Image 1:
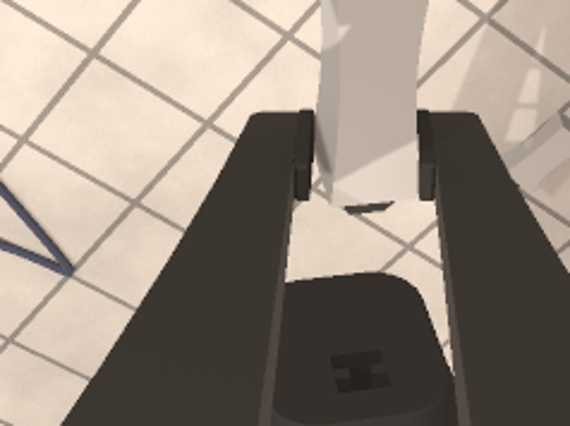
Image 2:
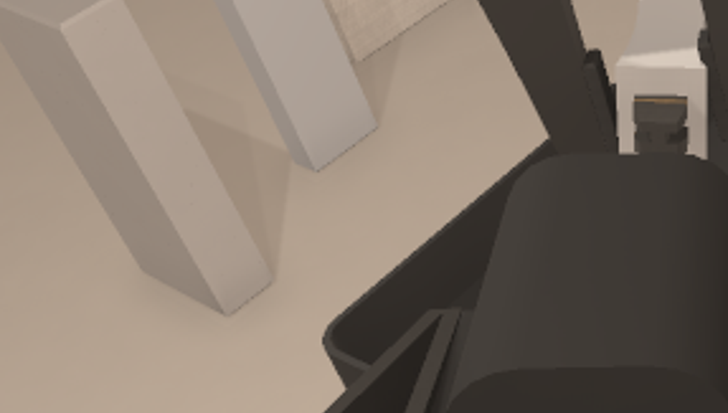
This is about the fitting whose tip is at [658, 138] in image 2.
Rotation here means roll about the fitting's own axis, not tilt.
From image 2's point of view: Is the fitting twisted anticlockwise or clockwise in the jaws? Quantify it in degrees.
12 degrees clockwise
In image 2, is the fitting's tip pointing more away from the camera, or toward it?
Toward
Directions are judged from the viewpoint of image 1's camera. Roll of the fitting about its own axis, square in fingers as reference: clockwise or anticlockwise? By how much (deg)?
12 degrees anticlockwise
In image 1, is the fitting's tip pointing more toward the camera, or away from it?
Away
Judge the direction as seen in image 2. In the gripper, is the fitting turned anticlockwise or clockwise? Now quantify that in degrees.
12 degrees clockwise
